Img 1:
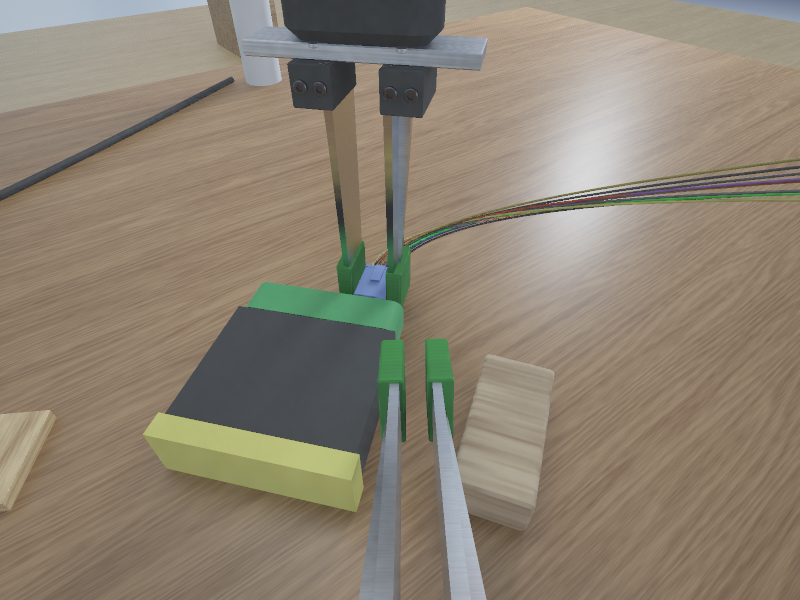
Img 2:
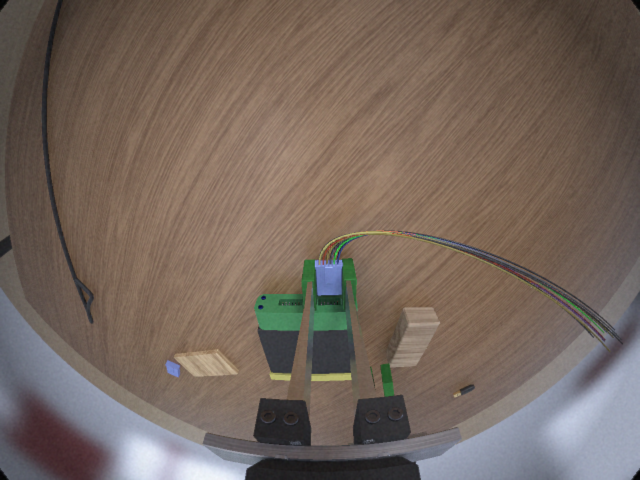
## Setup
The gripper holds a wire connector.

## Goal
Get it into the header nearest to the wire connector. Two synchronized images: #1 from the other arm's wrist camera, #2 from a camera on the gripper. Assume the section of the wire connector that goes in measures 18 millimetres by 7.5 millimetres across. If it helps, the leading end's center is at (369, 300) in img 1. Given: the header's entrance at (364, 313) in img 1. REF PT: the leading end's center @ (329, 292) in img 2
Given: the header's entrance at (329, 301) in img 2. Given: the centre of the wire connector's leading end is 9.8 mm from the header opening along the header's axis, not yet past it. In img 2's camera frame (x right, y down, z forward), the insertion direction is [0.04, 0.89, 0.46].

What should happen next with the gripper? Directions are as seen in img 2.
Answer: It's lined up and straight, so slide it straight in.
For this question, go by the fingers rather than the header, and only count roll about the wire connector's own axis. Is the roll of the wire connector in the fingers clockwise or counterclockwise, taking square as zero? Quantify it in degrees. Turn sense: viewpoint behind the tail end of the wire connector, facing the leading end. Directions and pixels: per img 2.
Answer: 0 degrees
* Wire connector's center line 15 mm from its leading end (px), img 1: (376, 283)
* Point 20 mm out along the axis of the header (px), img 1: (374, 288)
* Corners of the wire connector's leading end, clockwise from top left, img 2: (317, 289), (341, 288), (341, 294), (317, 295)
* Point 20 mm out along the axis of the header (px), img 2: (328, 281)
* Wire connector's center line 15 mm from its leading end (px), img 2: (328, 275)
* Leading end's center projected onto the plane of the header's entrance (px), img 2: (329, 301)
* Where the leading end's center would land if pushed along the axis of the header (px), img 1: (364, 313)
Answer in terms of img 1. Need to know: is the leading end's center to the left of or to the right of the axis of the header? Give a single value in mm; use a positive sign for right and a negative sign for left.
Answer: 0
